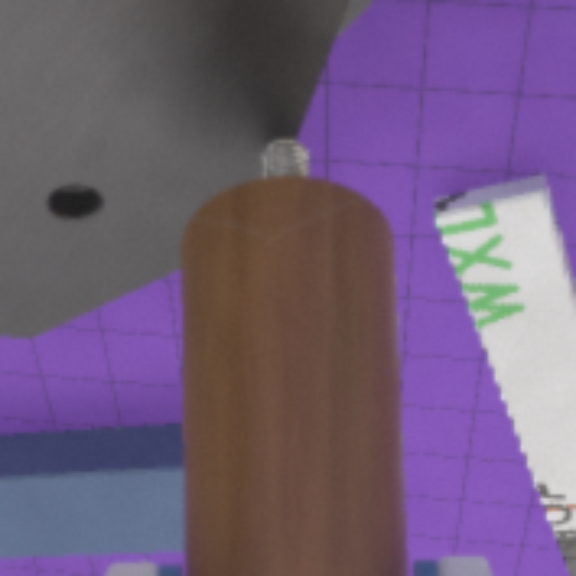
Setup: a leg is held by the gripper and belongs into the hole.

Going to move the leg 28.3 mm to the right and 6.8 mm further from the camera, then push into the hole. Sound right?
No. That move goes the wrong way. Tilt the leg's rear end 6 degrees to the right and 4 degrees further from the camera, pivoting on its tip. Shift the leg 28.3 mm to the left and 6.8 mm further from the camera. Then slide it straight in.

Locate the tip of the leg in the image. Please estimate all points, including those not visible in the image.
(285, 154)

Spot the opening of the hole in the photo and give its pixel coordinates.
(75, 203)

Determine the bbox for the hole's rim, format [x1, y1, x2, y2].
[49, 186, 101, 219]

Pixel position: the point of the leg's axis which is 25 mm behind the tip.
(289, 308)

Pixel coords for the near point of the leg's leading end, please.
(285, 138)

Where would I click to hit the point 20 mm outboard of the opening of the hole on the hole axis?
(84, 329)

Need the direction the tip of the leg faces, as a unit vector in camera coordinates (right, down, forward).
[-0.02, -0.88, 0.47]

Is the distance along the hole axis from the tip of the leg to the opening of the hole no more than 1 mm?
yes

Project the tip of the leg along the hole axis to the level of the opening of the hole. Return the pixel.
(284, 149)

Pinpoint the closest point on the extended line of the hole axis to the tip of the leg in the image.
(75, 208)

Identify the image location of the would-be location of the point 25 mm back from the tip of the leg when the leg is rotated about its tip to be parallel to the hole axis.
(310, 315)
